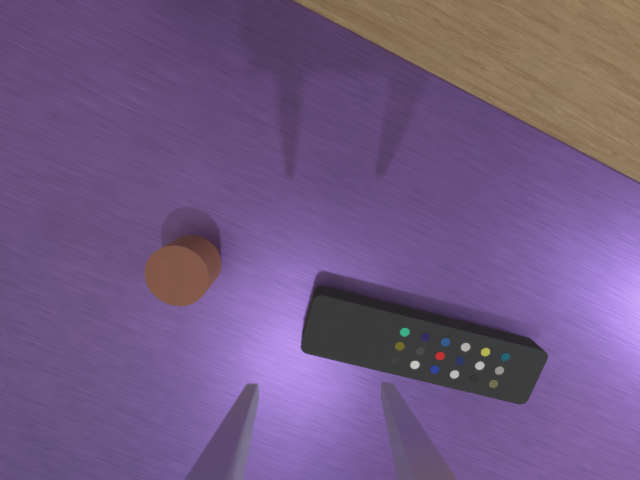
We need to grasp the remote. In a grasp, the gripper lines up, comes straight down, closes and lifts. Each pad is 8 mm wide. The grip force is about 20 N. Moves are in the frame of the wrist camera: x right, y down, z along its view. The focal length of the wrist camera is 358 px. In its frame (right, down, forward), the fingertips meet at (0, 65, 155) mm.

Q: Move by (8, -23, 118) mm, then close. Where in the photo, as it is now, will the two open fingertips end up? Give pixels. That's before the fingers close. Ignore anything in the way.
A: (295, 295) and (364, 294)

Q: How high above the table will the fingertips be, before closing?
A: 6 mm

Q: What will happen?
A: A finger hits the remote on the way in.
